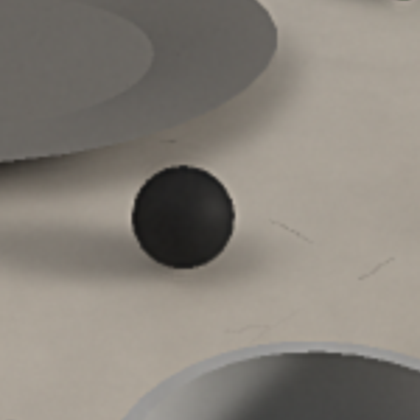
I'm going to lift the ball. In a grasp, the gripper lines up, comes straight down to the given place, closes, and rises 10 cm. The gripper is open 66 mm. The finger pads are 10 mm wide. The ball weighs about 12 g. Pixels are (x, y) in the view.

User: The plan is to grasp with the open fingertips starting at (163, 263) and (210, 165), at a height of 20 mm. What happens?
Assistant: It's held firmly, and lifts cleanly.
